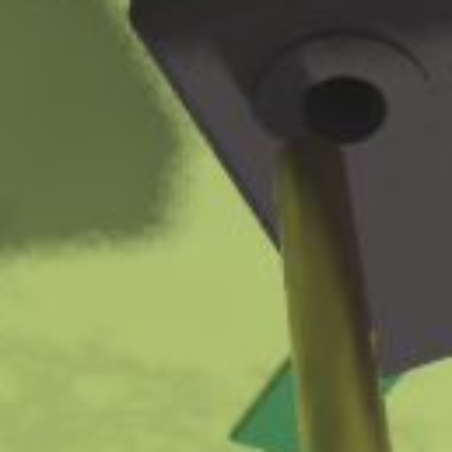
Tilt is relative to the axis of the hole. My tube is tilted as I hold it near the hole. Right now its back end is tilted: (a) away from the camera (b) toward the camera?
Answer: b
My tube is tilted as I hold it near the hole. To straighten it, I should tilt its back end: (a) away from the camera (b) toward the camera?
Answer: a
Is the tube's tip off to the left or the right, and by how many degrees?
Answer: The left, 2°
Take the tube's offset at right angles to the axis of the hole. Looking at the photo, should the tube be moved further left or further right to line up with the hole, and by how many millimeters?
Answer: Further right, 3.8 mm
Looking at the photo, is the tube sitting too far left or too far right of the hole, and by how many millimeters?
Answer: Too far left, 3.8 mm
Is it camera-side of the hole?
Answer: No.
